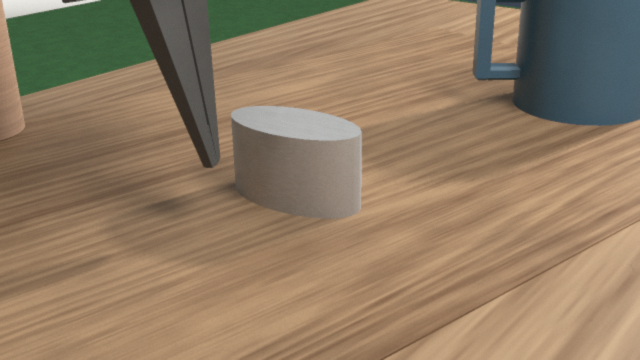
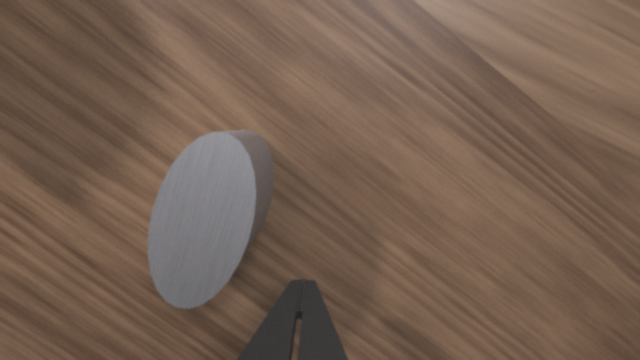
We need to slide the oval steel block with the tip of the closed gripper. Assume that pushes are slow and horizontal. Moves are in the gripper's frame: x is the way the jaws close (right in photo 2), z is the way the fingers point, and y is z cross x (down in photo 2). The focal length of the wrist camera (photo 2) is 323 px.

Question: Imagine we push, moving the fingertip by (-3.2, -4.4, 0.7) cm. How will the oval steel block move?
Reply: It slides, and turns counterclockwise by about 40° (seen from above).
